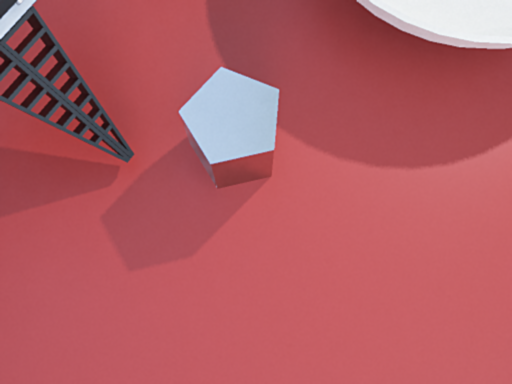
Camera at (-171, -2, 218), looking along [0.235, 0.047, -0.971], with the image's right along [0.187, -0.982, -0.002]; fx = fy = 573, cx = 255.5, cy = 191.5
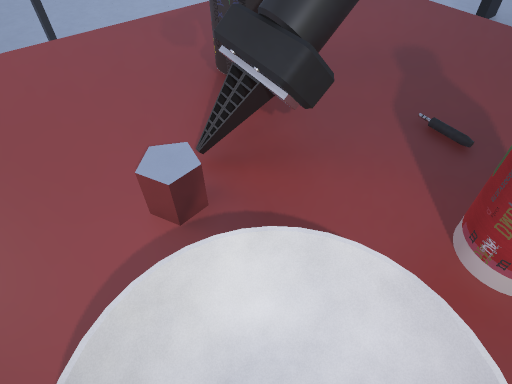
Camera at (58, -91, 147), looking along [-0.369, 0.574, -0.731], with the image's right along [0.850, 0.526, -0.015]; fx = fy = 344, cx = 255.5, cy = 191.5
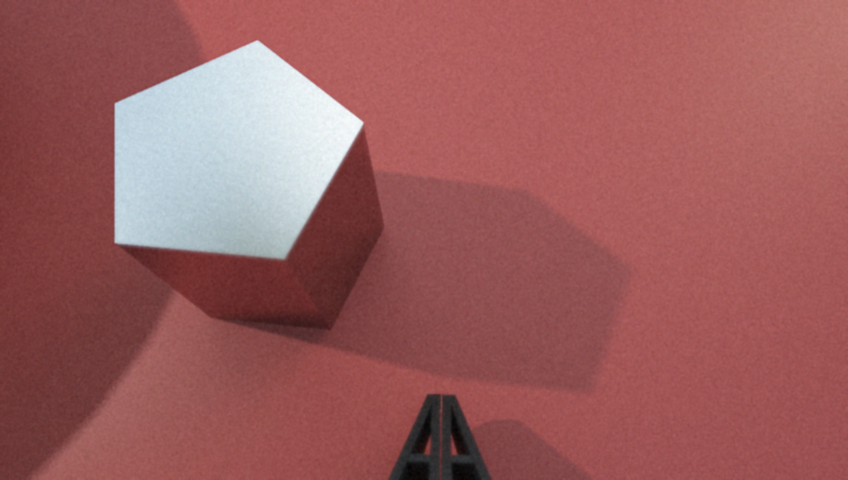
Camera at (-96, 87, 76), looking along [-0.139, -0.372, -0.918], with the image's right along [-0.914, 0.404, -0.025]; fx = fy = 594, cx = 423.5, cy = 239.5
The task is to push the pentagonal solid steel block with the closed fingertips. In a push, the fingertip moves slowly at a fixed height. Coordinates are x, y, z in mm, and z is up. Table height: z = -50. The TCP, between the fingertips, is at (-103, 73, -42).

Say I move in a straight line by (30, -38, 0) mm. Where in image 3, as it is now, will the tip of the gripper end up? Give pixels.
(236, 295)

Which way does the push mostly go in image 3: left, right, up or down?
left

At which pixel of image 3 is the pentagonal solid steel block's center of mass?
(262, 205)

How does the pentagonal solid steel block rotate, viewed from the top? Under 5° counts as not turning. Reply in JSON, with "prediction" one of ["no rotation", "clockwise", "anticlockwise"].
{"prediction": "clockwise"}

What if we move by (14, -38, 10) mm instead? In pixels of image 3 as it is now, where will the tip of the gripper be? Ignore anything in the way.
(296, 250)
